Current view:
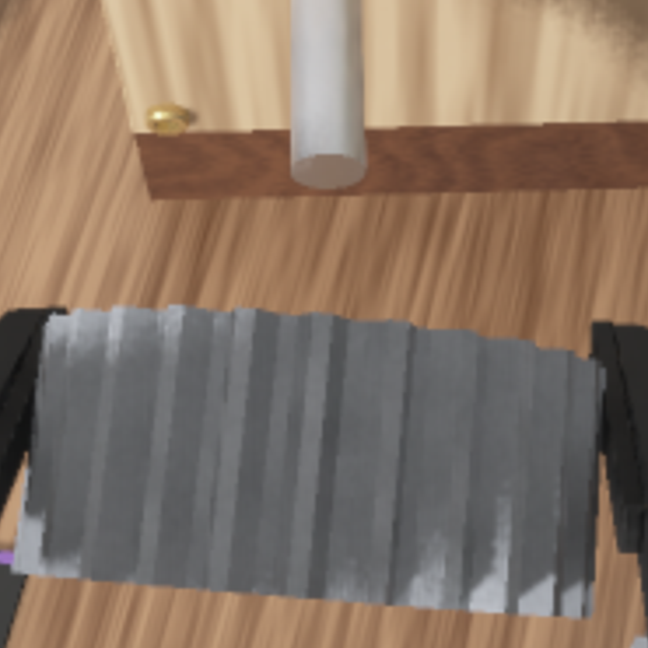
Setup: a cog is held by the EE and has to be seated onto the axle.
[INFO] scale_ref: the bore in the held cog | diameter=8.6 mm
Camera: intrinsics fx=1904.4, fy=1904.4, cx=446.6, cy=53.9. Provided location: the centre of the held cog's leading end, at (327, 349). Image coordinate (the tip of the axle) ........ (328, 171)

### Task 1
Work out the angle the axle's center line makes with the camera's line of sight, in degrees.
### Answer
62
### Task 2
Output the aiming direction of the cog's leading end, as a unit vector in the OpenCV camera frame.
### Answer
[0.08, -0.96, 0.27]
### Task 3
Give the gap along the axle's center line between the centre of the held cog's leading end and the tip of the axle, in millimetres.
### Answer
22.3
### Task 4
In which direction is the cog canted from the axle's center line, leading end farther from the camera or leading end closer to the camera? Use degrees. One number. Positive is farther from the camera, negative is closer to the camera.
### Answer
-16
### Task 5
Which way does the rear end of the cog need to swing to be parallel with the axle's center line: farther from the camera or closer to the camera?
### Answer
Closer
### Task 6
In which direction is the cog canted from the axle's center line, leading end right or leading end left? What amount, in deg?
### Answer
6 degrees right
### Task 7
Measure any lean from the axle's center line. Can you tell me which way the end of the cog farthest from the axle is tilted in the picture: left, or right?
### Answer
Left
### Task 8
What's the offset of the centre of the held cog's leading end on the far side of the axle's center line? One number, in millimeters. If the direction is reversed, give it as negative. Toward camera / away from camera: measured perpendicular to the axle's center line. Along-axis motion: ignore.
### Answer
-9.4
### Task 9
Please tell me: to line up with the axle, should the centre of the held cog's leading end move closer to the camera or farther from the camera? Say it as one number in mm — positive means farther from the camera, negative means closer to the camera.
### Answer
9.4
